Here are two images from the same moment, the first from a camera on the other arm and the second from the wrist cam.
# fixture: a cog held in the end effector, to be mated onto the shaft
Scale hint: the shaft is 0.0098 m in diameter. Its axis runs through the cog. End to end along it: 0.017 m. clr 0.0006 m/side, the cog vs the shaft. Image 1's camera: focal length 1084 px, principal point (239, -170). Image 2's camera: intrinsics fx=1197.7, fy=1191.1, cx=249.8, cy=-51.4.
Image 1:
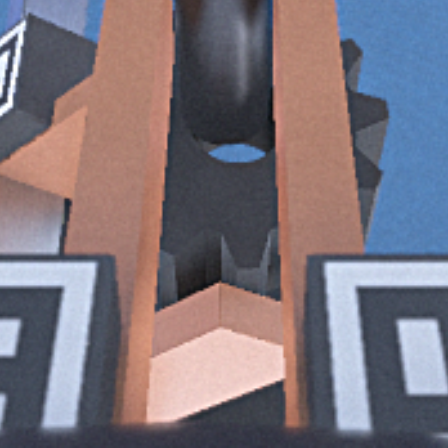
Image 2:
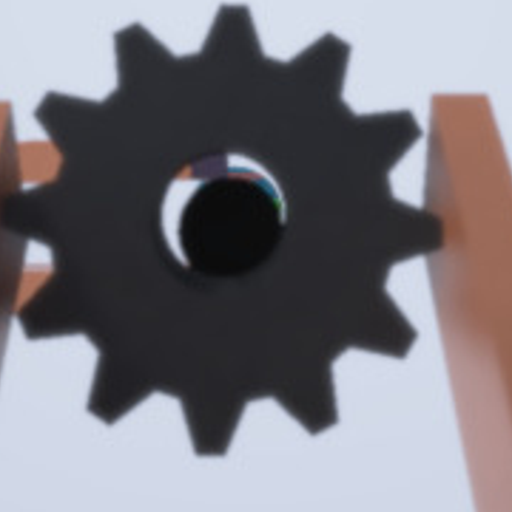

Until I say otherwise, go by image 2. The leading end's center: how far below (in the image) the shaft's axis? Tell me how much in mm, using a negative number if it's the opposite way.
-1.4
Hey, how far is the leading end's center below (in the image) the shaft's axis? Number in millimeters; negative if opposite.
-1.4
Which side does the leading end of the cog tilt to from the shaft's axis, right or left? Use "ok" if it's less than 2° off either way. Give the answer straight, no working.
ok
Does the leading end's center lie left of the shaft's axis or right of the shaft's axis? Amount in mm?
left, 0.6 mm
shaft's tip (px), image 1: (225, 105)
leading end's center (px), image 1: (237, 116)
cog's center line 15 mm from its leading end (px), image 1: (236, 178)
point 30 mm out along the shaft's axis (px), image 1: (227, 223)
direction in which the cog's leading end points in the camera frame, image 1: [0.01, -0.69, -0.72]
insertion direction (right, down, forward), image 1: [0.00, -0.70, -0.72]
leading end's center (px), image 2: (224, 215)
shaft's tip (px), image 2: (230, 230)
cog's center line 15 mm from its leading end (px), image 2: (222, 221)
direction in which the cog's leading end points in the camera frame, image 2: [-0.02, 0.19, 0.98]
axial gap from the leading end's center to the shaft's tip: 1.6 mm
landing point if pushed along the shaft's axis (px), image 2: (224, 215)
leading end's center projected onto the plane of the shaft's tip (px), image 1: (237, 109)
